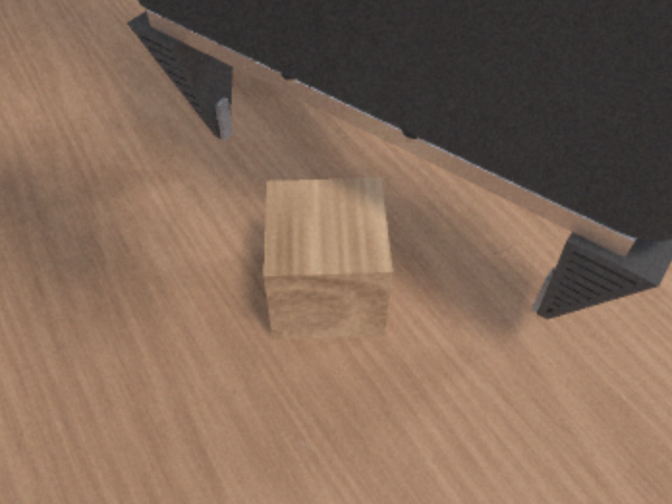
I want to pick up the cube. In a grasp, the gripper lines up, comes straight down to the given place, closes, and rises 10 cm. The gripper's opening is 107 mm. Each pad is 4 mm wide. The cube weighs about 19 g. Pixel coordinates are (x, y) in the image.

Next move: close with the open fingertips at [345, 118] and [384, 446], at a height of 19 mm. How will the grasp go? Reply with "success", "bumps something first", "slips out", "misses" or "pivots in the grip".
success
